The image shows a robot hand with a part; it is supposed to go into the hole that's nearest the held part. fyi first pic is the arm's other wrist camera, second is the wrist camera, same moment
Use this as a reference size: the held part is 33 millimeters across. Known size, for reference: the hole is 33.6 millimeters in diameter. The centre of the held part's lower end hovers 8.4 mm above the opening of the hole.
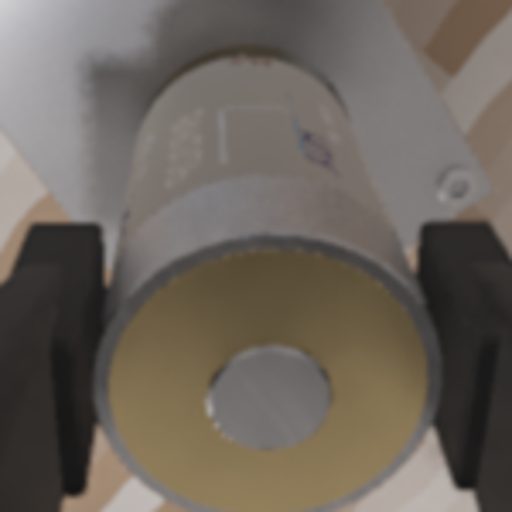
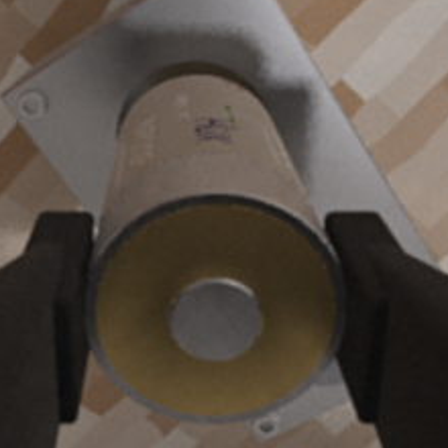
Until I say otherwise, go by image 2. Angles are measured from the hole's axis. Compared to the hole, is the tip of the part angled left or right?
Left.
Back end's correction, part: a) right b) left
b
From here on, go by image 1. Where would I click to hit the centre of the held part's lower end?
[246, 164]
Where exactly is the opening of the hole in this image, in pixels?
[246, 149]
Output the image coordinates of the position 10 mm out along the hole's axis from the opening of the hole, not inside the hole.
[253, 171]
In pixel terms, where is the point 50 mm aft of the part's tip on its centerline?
[263, 335]
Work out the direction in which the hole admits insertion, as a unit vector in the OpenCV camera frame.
[-0.06, -0.30, 0.95]
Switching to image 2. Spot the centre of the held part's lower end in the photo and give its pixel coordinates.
[197, 153]
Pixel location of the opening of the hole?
[194, 137]
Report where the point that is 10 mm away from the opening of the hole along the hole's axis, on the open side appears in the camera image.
[192, 153]
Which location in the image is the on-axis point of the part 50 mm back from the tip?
[210, 272]
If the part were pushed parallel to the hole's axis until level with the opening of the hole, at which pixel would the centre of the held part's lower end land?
[198, 140]
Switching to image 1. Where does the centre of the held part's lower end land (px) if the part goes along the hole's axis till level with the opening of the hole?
[240, 145]
